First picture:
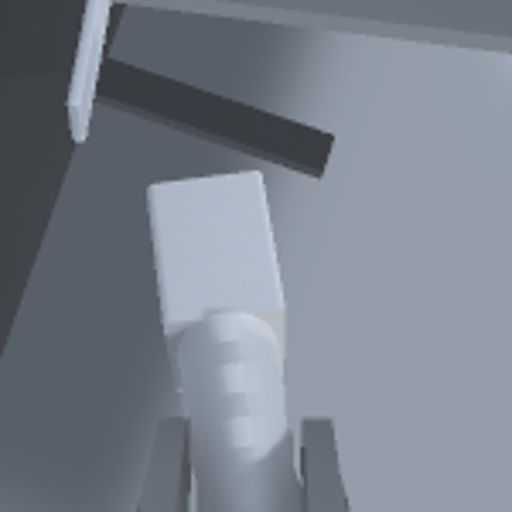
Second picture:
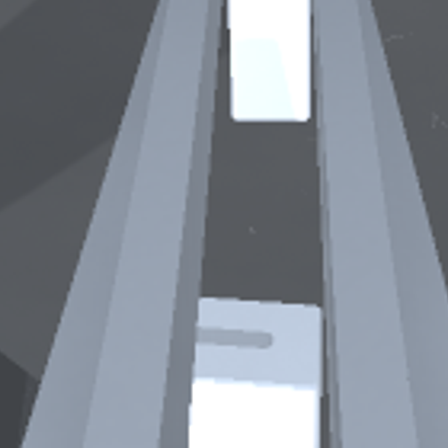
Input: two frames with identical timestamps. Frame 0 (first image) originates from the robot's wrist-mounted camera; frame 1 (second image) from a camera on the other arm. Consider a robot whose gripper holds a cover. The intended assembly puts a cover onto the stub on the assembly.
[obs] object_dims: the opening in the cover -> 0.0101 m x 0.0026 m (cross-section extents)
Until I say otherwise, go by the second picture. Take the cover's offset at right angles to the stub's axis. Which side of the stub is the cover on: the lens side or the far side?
the lens side

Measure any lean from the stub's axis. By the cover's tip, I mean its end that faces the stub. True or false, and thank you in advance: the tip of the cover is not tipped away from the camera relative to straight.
False

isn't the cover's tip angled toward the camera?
no

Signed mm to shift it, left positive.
-6 mm
